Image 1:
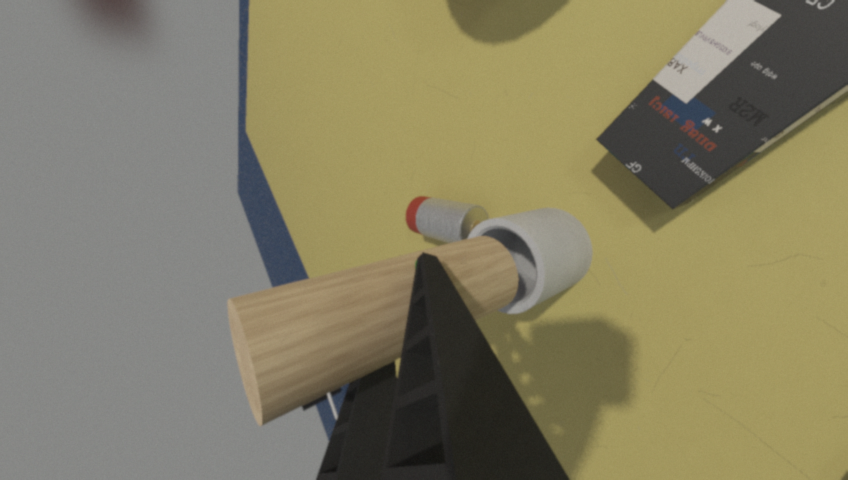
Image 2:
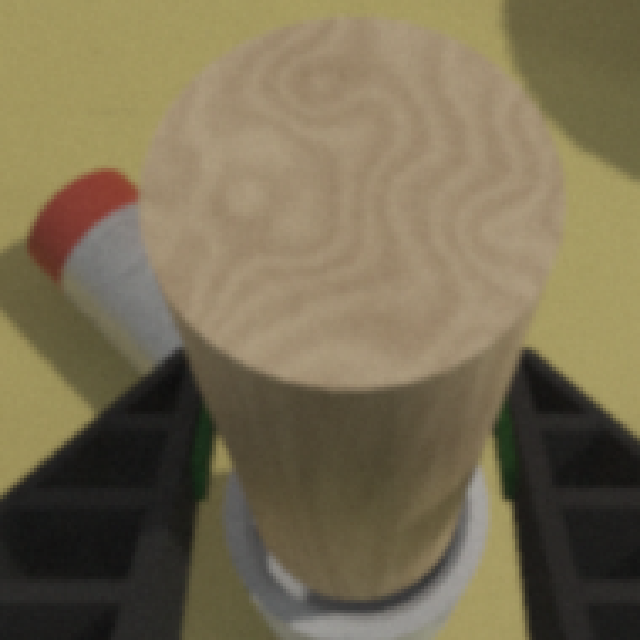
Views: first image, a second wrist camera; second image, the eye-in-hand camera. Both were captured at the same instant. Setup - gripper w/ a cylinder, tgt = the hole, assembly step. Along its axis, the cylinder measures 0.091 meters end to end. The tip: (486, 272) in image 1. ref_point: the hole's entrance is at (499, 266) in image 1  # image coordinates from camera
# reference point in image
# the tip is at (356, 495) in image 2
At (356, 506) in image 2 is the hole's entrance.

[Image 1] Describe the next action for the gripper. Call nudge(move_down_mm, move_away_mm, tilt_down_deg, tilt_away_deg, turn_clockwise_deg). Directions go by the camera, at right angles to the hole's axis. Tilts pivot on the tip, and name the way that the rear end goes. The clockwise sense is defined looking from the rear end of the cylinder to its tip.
nudge(-0.4, 0.1, 0, 0, 0)
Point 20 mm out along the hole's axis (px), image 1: (468, 277)
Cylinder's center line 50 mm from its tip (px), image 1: (385, 309)
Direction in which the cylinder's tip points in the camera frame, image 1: [0.78, -0.17, 0.61]
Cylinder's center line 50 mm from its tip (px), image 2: (354, 381)
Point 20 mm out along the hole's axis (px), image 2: (355, 473)
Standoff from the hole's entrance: 9 mm
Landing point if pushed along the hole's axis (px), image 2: (356, 509)
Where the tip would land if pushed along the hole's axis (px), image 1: (500, 267)
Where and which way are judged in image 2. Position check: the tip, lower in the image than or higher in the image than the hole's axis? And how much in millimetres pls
0 mm
